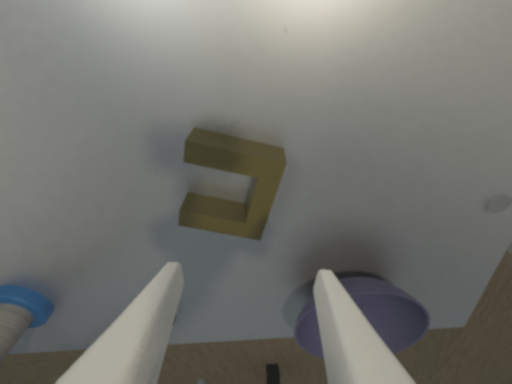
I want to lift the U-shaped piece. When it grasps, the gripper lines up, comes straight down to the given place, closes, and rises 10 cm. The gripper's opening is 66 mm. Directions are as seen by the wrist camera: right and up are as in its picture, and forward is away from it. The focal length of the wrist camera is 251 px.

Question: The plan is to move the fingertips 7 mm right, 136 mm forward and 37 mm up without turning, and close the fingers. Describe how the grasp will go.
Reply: It's held firmly, and lifts cleanly.
